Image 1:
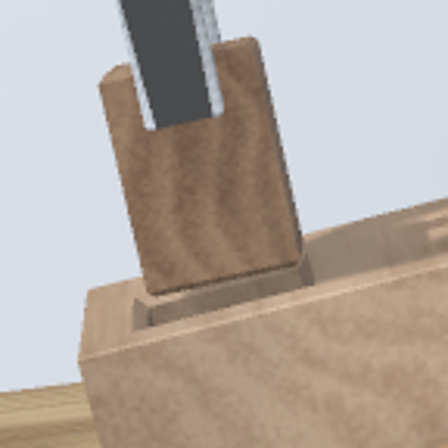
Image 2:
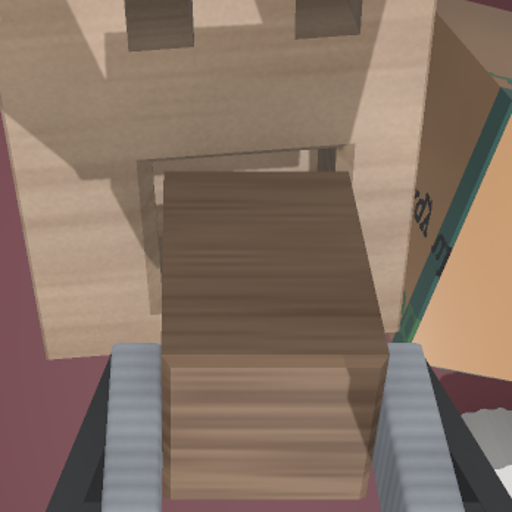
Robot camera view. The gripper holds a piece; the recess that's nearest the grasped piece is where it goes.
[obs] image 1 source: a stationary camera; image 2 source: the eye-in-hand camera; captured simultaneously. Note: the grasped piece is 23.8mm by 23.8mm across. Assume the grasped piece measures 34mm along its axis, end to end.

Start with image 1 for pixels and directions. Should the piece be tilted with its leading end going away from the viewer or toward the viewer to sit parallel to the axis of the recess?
Away
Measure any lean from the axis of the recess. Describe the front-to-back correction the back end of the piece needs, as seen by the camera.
Leaning toward the camera
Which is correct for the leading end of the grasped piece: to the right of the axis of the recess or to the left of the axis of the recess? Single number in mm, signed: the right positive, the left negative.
2
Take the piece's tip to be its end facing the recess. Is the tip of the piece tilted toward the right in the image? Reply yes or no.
no
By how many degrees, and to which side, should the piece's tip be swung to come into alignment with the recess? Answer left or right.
2 degrees, right
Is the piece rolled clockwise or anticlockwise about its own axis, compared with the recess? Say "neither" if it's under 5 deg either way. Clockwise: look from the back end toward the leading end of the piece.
neither
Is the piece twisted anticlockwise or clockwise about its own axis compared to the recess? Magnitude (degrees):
3 deg clockwise
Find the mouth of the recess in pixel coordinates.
[221, 290]
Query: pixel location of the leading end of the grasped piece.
[228, 271]
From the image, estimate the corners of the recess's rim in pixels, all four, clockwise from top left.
[145, 295], [295, 256], [302, 285], [144, 326]
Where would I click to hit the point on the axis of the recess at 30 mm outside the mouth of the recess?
[172, 103]
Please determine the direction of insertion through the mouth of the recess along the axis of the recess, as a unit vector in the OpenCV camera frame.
[0.24, 0.93, 0.26]
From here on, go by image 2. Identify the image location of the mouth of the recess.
[246, 234]
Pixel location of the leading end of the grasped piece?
[251, 237]
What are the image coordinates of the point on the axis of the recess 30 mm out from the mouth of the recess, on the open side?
[276, 404]
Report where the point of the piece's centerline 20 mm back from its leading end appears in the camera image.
[261, 344]
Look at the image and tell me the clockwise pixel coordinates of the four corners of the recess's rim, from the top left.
[152, 170], [339, 156], [331, 291], [163, 304]
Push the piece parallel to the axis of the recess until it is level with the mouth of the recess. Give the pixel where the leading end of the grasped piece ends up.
[249, 224]
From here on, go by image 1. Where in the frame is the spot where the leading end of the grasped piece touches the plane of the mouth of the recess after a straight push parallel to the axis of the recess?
[232, 288]
